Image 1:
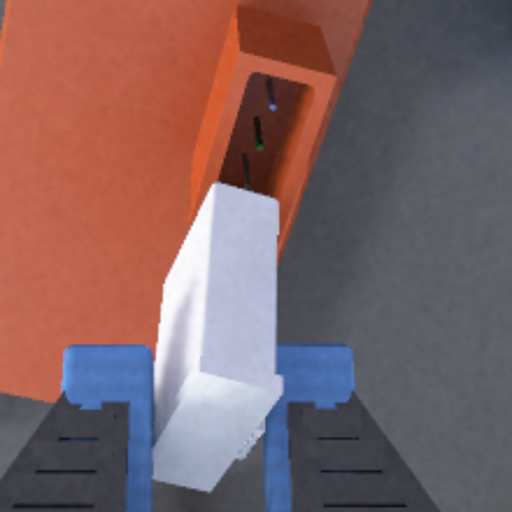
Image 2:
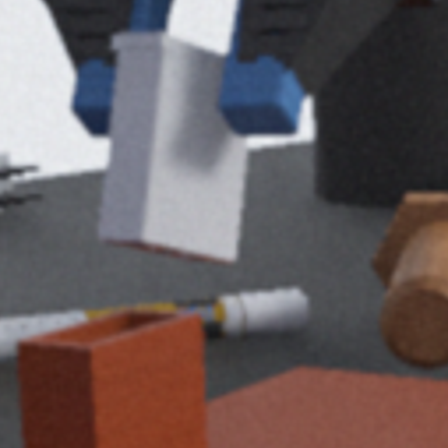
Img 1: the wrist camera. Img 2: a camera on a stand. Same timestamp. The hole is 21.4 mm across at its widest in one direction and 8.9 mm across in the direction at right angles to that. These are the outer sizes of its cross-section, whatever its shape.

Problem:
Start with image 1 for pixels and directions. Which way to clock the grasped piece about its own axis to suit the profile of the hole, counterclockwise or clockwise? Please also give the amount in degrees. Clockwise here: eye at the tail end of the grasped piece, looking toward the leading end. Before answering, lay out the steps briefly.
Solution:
Across its leading end, its midline runs from (187, 235) to (249, 252)
Matched to the hole, that would run from (186, 236) to (250, 250)
So it's rolled about 5° clockwise
=> Counterclockwise, 5 degrees

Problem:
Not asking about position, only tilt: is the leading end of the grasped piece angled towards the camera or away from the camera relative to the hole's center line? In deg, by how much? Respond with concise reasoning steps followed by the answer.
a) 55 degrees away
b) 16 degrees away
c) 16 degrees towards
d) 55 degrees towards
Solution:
If it were straight, the grasped piece would be seen about 31° from end-on
It's seen about 47° from end-on
Its tail end leans 47 - 31 = 16° away from the camera, so its leading end points towards the camera
=> c

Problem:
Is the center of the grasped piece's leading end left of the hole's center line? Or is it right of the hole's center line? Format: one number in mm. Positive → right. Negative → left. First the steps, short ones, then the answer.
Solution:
Leading end at (218, 243), hole at (260, 152)
Gap along the axis ≈ 9.1 mm
Pushed straight in, it lands at (217, 210)
Its miss has a component of 46.2 px left
Scale that way ≈ 7.44 px/mm
Offset = 46.2 / 7.44 = 6.2 mm
=> -6.2

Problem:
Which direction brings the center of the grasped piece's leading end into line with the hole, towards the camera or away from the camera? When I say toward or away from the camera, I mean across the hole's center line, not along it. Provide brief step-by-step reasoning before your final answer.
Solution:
Image 1: leading end at (218, 243), hole at (260, 152)
Image 2: leading end at (167, 252), hole at (110, 326)
Let g be the gap along the axis, d the offset away from image 1's camera, and s the offset to the right in image 1
s ≈ -6.2 mm
In image 1 it looks 10.9 mm out along the axis: 0.43 g + 0.9 d + 0.05 s = 10.9
In image 2 it looks 10.0 mm out along the axis: 0.98 g + 0.18 d + 0.06 s = 10.0
Solving: g = 9.1 mm, d = 8.1 mm
=> Towards

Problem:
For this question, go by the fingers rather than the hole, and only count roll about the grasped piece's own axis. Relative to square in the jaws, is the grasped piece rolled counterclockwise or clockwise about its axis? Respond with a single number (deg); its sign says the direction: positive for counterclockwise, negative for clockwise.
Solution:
-19

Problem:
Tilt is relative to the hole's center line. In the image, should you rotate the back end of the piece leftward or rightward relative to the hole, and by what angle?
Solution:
Rightward, 5°
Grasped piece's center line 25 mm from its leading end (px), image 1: (206, 408)
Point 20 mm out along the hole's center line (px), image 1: (269, 227)
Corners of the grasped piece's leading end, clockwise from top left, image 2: (95, 240), (141, 242), (237, 263), (191, 261)
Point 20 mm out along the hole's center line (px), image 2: (102, 182)
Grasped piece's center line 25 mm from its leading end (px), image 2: (186, 76)
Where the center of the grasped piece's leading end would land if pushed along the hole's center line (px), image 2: (170, 315)

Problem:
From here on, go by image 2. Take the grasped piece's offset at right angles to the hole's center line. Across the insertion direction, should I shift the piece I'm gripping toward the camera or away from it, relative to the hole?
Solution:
I should shift it toward the camera.

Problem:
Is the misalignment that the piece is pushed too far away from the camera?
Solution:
Yes
